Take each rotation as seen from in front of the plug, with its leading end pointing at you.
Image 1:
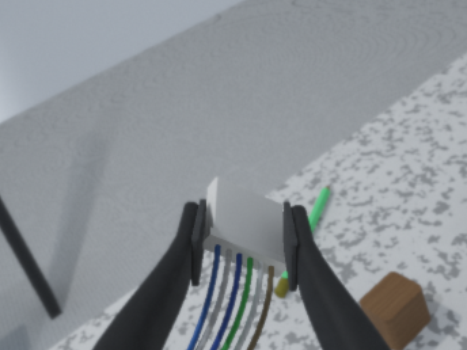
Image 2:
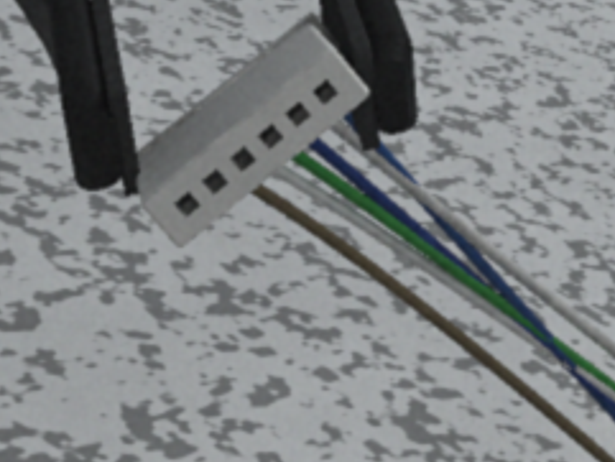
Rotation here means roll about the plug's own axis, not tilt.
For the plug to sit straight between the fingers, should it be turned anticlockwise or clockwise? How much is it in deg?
30° clockwise
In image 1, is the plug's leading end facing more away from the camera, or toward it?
Away
